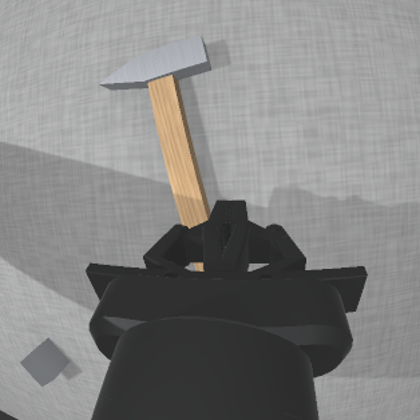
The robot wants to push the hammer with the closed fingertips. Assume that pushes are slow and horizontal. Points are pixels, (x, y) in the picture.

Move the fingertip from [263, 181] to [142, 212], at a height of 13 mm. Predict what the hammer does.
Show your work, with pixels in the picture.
In the picture, it goes mostly left.
The center of mass is at [165, 77].
The push's line passes below the center of mass.
Pushing left, below the center of mass, turns it clockwise.
Answer: It slides, and turns clockwise by about 30° (seen from above).
